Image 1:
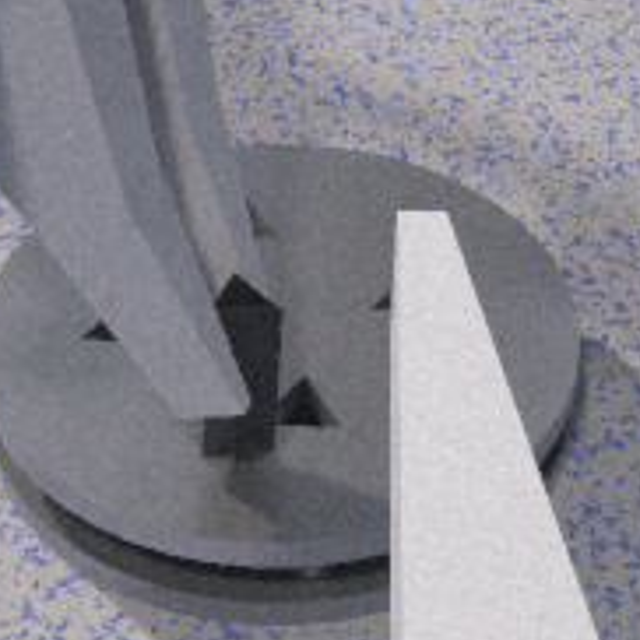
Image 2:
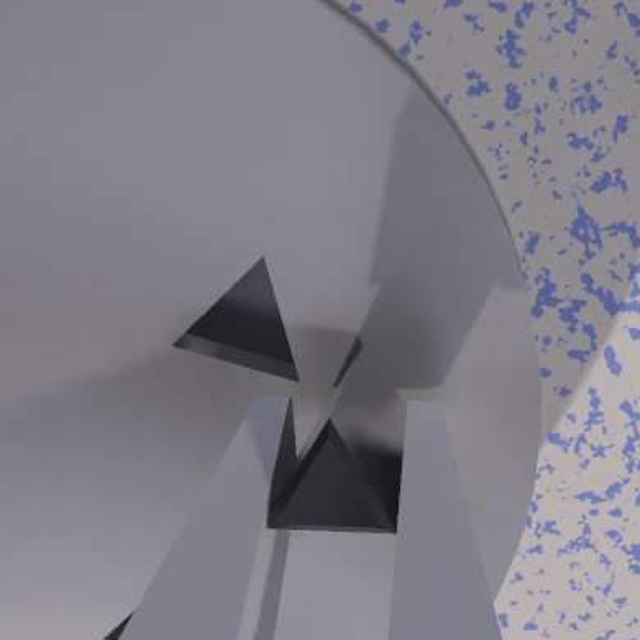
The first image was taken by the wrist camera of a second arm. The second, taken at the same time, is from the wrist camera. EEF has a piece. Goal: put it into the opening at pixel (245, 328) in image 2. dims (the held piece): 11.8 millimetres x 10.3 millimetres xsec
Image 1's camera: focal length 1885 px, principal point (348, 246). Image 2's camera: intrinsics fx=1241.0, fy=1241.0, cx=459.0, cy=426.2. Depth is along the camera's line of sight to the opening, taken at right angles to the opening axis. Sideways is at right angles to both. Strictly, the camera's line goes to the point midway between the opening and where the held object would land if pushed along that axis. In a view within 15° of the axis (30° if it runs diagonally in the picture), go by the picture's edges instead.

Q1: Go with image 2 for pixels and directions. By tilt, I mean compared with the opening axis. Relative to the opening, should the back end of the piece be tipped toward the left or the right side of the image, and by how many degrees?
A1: Toward the right side, 3 degrees

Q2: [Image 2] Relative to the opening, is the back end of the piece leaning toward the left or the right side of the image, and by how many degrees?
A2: Toward the left side, 3 degrees

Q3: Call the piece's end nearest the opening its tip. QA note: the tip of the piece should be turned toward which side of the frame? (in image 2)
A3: Left

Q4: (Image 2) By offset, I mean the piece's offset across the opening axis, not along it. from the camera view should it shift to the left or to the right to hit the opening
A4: to the left

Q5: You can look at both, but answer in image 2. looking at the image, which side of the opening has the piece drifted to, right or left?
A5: right

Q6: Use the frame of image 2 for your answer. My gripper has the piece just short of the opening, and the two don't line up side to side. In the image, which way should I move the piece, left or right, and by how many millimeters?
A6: Left, 15.1 mm

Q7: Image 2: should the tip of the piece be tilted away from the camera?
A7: no

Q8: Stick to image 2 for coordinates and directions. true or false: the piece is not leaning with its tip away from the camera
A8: false

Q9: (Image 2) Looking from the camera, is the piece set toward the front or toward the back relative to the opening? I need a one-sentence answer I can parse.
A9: It is set toward the back.

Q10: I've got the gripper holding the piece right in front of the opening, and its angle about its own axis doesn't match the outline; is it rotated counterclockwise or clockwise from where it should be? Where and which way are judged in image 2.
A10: It's rotated 15° counterclockwise from where it should be.

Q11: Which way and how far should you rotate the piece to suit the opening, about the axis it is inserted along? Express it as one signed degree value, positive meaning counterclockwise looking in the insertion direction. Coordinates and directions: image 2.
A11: -15°
